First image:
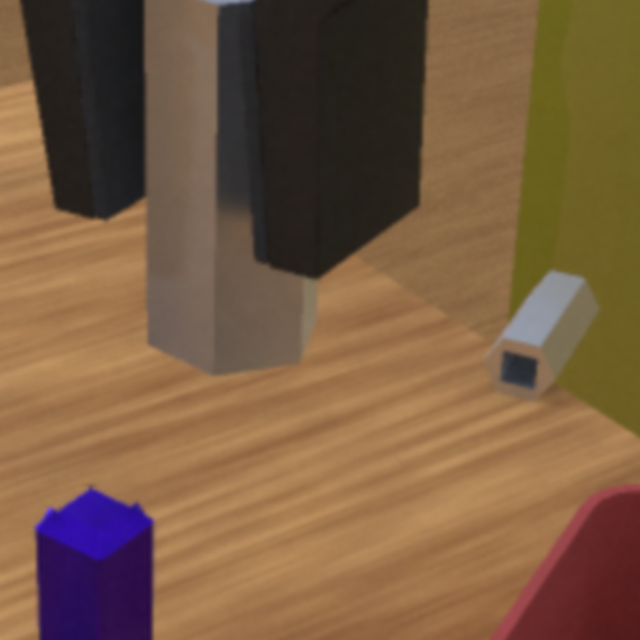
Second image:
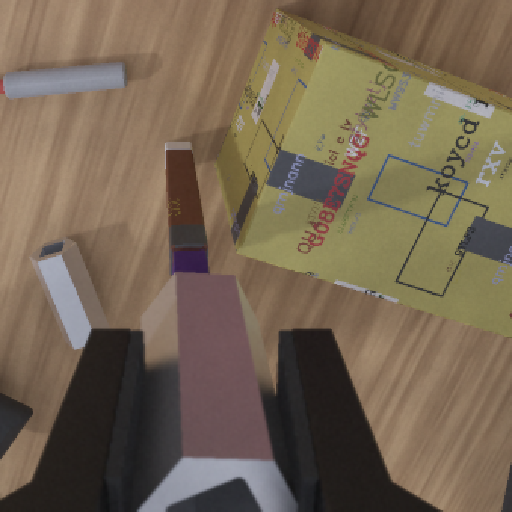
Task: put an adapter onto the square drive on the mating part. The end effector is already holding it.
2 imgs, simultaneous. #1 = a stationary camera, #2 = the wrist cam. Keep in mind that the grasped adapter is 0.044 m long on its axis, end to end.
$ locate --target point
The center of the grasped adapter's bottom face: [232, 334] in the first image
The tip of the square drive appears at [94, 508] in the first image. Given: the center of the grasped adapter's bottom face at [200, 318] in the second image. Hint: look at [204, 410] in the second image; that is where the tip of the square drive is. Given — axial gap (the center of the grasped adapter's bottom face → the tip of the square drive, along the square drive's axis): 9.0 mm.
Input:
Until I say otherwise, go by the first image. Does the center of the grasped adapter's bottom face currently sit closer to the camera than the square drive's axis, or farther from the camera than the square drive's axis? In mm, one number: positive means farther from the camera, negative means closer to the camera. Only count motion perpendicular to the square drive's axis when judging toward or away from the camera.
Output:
22
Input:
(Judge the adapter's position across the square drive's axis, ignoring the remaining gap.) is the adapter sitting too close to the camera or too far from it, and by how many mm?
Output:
too far from the camera, 22 mm
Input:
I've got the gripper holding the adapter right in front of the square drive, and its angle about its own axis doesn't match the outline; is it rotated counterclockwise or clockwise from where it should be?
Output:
It's rotated 24° counterclockwise from where it should be.
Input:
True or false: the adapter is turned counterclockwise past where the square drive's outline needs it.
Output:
True
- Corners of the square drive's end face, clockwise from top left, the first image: [43, 511], [89, 479], [145, 505], [98, 538]
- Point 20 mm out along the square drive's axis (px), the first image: [91, 347]
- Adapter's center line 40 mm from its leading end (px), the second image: [217, 497]
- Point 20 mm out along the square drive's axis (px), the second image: [212, 488]
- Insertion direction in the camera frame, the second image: [-0.08, -0.31, 0.95]
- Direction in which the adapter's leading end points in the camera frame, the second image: [-0.07, -0.31, 0.95]
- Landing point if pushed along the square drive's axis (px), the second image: [197, 292]
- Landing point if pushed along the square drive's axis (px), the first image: [230, 400]
